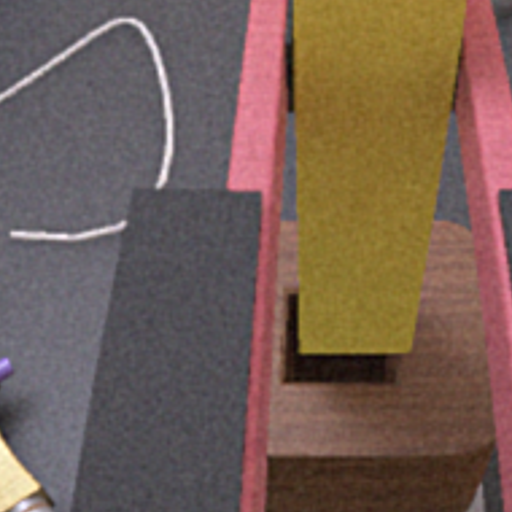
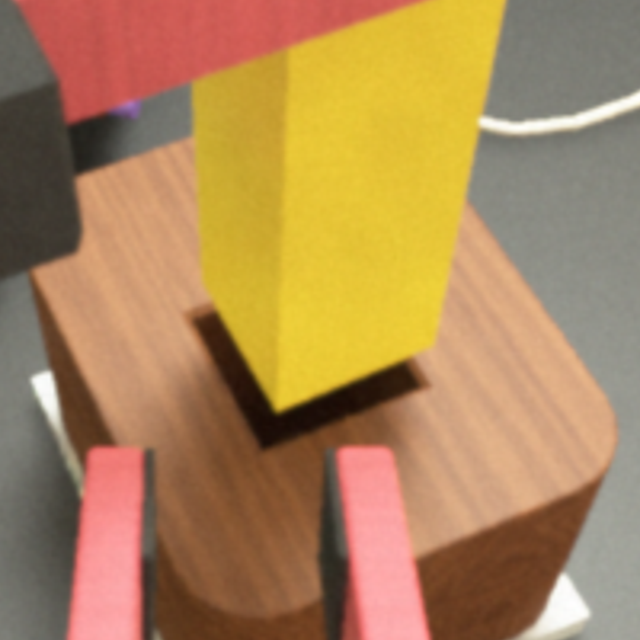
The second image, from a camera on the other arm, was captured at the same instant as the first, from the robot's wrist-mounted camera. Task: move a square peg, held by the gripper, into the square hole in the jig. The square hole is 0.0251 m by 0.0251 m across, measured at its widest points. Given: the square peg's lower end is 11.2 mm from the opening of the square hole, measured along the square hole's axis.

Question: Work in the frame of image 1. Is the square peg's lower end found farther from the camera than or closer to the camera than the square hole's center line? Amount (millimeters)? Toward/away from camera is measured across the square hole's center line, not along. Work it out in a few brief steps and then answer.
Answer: Image 1: bottom at (353, 310), square hole at (339, 335)
Image 2: bottom at (315, 318), square hole at (304, 349)
Let g be the gap along the axis, d the offset away from image 1's camera, and s the offset to the right in image 1
s ≈ 3.0 mm
In image 1 it looks 5.7 mm out along the axis: 0.52 g + 0.86 d - 0.01 s = 5.7
In image 2 it looks 1.3 mm across the axis (right is positive): 0.89 d + 0.45 s = 1.3
Solving: g = 11.1 mm, d = -0.1 mm
Final answer: Closer, 0.1 mm

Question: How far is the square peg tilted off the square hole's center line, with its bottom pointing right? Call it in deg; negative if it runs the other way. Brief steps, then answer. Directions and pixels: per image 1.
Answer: Bottom at (353, 310)
50 mm back along its center line: (363, 158)
If it were straight, that would be at (358, 157)
The difference has a component of 5.4 px right
At about 5.63 px/mm, that's 5.4 / 5.63 = 1.0 mm
Its upper end leans asin(1.0 / 50) = 1° that way, so its bottom points left
Final answer: -1

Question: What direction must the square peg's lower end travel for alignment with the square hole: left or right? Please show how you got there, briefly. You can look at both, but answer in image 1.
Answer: Bottom at (353, 310), square hole at (339, 335)
Gap along the axis ≈ 11.2 mm
Pushed straight in, it lands at (352, 336)
Its miss has a component of 13.1 px right
Scale that way ≈ 4.35 px/mm
Offset = 13.1 / 4.35 = 3.0 mm
Final answer: Left

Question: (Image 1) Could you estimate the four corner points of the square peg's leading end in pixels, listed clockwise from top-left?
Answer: (305, 271), (398, 271), (404, 350), (305, 351)

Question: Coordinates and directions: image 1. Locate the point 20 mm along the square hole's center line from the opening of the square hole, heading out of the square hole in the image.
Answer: (340, 287)

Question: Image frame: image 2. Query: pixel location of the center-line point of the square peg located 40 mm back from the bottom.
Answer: (330, 105)

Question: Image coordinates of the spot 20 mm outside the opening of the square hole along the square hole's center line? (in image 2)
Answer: (309, 260)

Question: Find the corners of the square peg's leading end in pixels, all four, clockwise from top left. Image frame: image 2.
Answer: (212, 289), (348, 235), (421, 347), (280, 406)

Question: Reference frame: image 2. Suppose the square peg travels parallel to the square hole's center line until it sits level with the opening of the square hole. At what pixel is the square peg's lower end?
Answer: (312, 365)

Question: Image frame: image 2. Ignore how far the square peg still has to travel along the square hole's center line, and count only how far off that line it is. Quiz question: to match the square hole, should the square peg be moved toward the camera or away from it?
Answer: Away from it
